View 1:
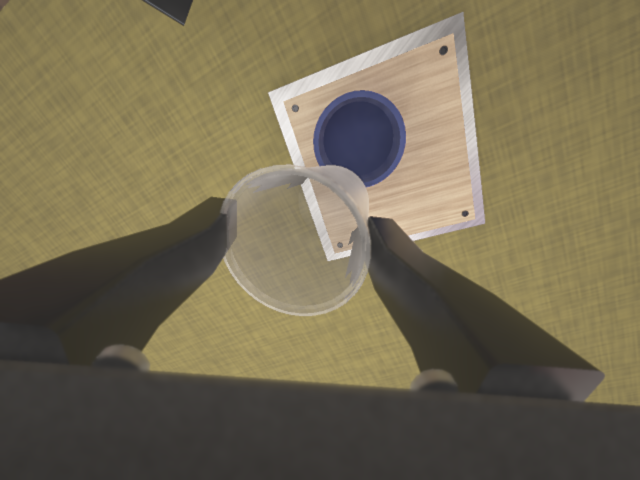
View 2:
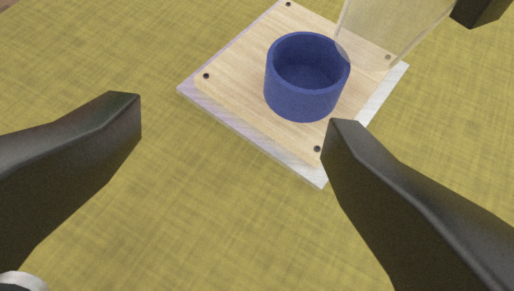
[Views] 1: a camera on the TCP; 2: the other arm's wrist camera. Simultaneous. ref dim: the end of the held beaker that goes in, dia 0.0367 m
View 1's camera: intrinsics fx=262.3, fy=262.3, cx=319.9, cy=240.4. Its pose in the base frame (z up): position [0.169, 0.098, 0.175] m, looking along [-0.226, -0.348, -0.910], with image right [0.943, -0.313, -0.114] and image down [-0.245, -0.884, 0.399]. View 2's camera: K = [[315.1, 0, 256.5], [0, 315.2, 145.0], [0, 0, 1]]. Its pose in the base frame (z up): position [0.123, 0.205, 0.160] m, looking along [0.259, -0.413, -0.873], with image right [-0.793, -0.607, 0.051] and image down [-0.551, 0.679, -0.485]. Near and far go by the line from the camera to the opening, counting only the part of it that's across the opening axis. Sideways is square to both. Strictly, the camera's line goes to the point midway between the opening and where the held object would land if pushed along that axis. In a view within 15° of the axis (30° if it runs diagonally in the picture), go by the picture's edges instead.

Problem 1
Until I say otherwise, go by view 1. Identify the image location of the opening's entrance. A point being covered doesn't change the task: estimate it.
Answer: [358, 142]
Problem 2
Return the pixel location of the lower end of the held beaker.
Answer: [331, 203]
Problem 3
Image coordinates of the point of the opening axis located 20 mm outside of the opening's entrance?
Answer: [359, 145]
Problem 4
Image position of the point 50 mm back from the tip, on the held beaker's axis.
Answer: [299, 237]
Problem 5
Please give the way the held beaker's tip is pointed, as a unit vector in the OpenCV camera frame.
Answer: [0.25, -0.35, 0.90]
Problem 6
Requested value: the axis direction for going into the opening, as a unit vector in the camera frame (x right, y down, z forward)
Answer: [0.11, -0.40, 0.91]
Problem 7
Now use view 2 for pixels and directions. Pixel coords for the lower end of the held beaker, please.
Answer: [368, 41]
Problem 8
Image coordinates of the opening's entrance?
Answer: [308, 60]
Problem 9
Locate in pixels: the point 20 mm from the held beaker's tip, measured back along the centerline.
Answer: [387, 12]
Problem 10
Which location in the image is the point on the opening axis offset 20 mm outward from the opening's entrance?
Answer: [317, 29]
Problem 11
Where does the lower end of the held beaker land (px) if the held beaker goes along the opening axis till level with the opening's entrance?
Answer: [362, 53]
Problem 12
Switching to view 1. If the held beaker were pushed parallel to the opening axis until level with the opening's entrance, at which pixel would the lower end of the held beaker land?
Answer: [333, 199]
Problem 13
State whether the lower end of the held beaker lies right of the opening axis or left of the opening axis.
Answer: left
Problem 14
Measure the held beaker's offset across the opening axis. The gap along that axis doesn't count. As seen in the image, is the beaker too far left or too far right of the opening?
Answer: Too far left
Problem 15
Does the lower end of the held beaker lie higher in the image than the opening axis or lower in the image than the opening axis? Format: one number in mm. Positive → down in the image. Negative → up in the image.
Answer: 28
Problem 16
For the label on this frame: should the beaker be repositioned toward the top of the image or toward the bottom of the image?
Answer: Top
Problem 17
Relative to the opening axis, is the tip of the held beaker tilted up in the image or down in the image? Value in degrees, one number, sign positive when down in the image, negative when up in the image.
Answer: 2.2
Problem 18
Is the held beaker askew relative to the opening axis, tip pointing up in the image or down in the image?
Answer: down
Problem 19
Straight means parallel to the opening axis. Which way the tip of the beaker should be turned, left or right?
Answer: It should be turned to the left.
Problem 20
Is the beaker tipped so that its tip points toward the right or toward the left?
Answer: Its tip points toward the right.
